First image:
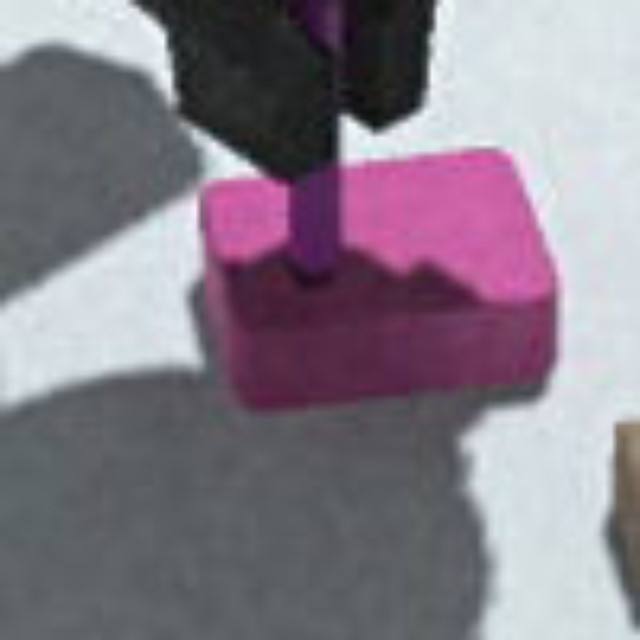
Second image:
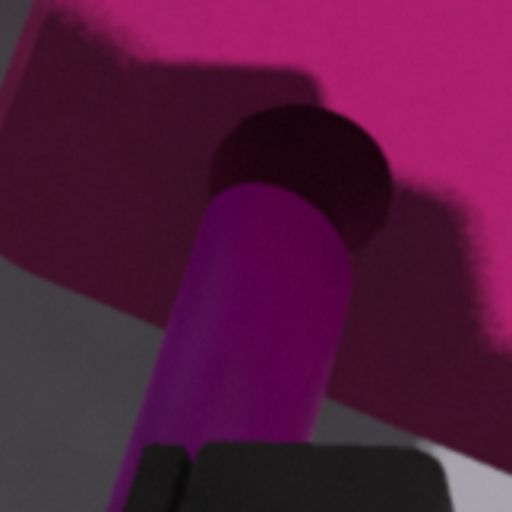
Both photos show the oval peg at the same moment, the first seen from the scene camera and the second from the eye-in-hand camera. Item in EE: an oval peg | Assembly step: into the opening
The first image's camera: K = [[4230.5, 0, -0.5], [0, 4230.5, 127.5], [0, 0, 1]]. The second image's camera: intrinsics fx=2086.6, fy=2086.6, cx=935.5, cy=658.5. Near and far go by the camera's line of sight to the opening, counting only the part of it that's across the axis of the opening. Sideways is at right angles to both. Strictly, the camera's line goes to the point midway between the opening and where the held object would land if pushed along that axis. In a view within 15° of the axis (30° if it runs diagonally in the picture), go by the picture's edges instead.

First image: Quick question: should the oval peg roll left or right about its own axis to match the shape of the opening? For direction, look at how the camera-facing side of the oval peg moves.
left
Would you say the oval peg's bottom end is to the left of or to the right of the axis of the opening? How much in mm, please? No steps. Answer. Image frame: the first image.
right, 0.4 mm
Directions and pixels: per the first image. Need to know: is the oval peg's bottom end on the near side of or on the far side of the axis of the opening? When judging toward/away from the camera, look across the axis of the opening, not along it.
near side
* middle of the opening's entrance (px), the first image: [312, 265]
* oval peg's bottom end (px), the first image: [315, 256]
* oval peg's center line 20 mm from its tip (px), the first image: [314, 145]
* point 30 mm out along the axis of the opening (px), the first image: [310, 97]
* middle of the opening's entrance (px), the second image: [301, 189]
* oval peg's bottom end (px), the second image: [279, 254]
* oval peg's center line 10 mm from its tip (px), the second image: [232, 409]
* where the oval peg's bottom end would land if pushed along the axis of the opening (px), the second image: [291, 213]
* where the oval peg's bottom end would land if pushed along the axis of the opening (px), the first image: [315, 272]
